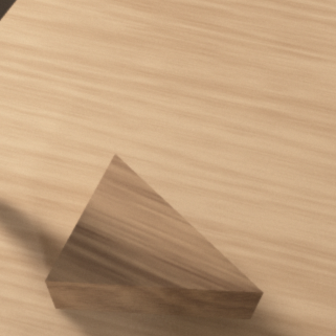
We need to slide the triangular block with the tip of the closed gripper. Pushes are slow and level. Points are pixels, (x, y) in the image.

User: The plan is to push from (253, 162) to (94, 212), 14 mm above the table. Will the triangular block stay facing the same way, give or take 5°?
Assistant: No

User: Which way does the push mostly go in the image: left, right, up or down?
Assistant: left
